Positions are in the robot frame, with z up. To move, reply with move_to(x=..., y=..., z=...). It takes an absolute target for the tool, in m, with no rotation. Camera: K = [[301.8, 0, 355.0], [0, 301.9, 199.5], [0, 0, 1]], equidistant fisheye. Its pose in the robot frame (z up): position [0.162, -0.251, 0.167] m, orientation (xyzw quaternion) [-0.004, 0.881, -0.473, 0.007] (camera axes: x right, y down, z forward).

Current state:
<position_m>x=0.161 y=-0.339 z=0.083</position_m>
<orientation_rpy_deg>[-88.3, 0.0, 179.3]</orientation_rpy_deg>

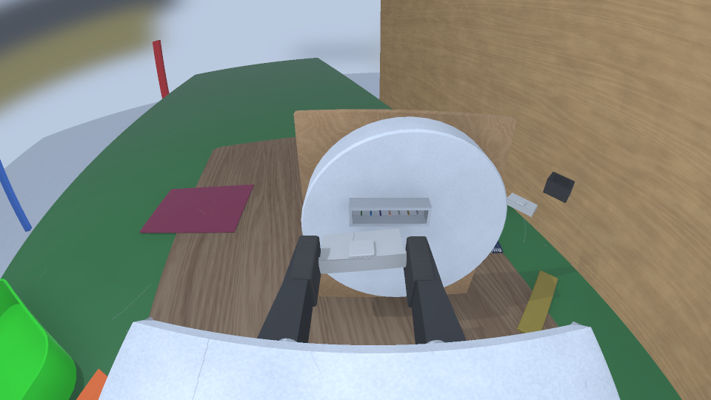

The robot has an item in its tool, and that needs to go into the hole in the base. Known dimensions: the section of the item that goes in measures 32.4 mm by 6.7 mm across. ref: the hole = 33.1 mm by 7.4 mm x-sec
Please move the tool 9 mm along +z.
move_to(x=0.161, y=-0.339, z=0.092)

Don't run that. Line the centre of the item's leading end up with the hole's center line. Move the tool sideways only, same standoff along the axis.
move_to(x=0.148, y=-0.339, z=0.089)
